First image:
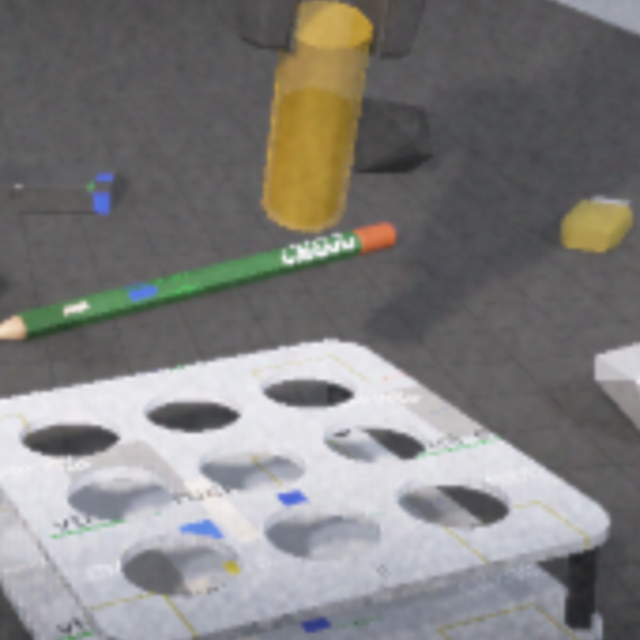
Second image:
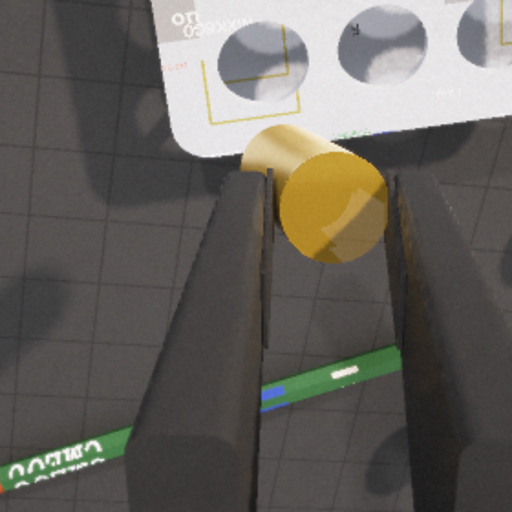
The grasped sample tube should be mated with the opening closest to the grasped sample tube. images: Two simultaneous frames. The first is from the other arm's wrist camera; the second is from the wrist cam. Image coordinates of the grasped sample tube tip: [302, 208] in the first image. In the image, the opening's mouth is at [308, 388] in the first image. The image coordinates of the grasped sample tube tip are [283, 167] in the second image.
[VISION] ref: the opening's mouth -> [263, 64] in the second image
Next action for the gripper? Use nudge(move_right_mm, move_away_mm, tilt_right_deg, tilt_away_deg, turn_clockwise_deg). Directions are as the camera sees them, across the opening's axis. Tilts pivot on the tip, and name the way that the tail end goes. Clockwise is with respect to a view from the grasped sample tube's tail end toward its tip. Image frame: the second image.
nudge(1.2, -4.3, -8, 21, 0)
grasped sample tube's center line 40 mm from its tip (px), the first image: [323, 50]
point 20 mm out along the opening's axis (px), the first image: [309, 300]
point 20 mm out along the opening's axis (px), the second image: [273, 103]
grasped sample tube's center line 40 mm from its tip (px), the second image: [326, 201]
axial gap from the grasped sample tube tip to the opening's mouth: 39.0 mm
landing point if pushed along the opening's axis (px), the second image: [262, 82]
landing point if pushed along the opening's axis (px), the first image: [301, 380]
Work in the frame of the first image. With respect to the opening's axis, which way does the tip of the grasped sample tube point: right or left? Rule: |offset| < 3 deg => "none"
left
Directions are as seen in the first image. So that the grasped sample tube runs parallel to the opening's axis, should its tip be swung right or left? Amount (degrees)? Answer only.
right, 6 deg
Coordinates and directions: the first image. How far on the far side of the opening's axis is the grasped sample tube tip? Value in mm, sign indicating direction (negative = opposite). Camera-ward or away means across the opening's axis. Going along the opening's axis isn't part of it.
+4.2
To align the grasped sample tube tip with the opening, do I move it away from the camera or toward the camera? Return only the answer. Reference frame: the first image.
toward
